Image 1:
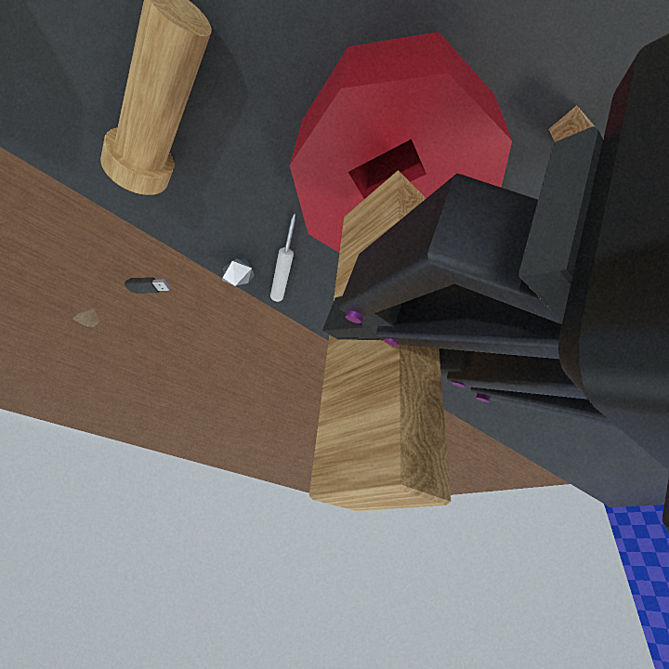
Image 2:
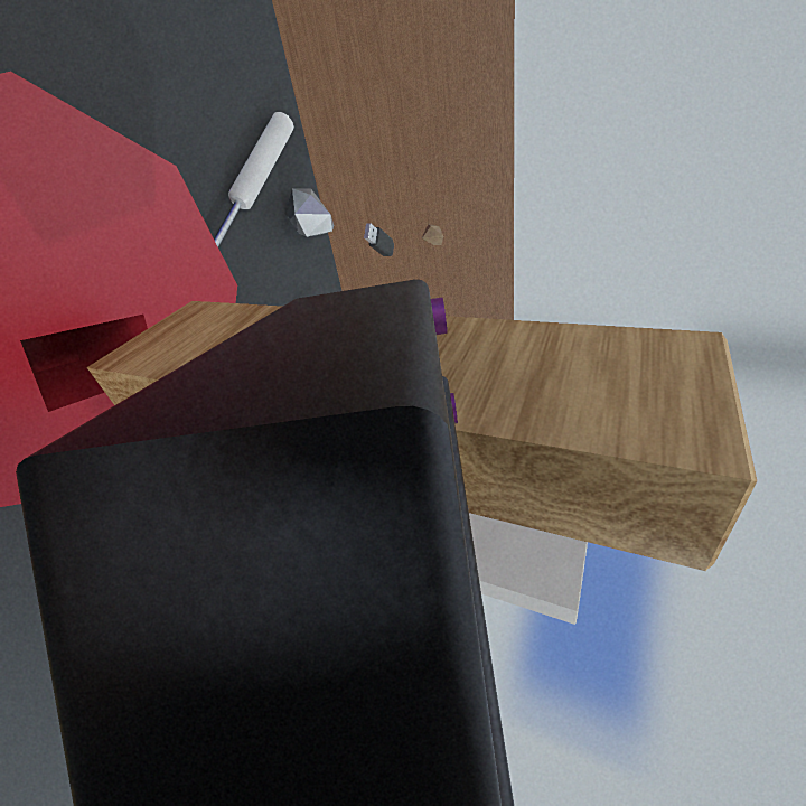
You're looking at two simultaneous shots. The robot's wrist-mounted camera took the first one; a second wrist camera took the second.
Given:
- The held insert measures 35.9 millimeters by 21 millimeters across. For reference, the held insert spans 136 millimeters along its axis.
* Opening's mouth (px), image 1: (386, 173)
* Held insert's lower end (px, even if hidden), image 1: (384, 207)
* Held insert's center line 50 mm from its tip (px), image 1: (381, 281)
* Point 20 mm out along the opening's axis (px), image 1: (386, 195)
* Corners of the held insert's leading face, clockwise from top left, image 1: (346, 215), (397, 171), (423, 198), (372, 236)
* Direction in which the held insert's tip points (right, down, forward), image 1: [0.09, -0.82, 0.56]
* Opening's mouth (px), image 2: (99, 359)
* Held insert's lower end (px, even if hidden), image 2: (161, 362)
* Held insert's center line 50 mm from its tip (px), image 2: (300, 382)
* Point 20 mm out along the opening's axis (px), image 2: (141, 365)
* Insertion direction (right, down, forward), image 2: [-0.90, -0.14, 0.41]
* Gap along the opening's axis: 0.0266 m
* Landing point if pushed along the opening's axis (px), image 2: (104, 353)
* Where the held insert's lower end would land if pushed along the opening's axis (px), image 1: (384, 176)

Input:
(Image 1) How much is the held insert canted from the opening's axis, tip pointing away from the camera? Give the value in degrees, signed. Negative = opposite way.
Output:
-0.1

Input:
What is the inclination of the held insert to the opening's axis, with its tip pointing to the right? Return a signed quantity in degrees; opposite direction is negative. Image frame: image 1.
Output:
0.6

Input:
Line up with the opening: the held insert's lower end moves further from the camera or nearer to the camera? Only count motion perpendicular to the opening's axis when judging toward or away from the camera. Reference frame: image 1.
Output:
Nearer

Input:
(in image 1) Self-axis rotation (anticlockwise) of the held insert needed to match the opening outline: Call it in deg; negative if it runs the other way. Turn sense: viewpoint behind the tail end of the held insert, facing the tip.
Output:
-16.8

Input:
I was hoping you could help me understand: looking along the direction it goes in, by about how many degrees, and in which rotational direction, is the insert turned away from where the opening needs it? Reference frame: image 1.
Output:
16.8° counterclockwise

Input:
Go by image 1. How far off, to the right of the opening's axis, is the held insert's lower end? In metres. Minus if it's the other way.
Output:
-0.0013

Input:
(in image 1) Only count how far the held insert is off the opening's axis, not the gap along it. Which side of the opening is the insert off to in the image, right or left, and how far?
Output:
Left, 1.3 mm

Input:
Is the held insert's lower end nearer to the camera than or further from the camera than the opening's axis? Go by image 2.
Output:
Further

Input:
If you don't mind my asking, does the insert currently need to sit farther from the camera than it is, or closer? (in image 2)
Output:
closer
